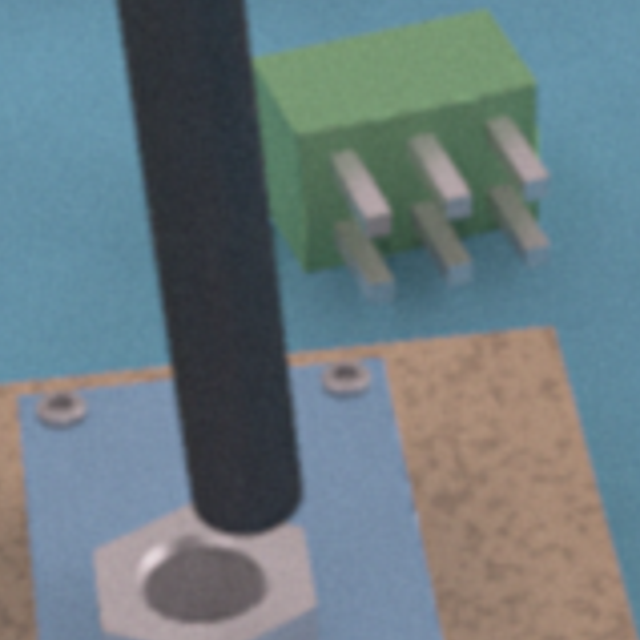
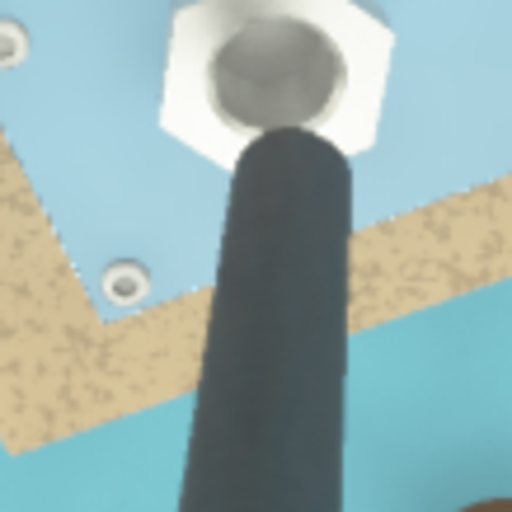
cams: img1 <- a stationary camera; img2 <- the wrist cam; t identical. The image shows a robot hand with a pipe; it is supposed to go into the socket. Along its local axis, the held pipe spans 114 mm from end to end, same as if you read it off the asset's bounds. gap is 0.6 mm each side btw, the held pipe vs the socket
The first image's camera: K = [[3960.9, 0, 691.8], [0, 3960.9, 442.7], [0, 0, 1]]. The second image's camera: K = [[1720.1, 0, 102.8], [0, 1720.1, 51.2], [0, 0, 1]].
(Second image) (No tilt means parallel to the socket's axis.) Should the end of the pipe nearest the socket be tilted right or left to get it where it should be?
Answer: left
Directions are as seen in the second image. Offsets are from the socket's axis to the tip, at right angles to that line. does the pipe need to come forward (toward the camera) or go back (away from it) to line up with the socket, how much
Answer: forward, 6 mm
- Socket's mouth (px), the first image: (204, 578)
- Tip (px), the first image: (247, 494)
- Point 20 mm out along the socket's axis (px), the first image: (192, 447)
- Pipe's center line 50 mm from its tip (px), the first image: (205, 182)
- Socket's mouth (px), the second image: (275, 79)
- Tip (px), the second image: (292, 180)
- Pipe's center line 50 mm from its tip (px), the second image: (263, 471)
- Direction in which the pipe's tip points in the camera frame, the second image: [0.15, -0.43, 0.89]
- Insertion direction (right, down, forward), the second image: [0.00, -0.42, 0.91]
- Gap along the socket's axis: 13 mm
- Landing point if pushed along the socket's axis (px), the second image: (280, 125)
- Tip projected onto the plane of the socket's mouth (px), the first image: (254, 581)
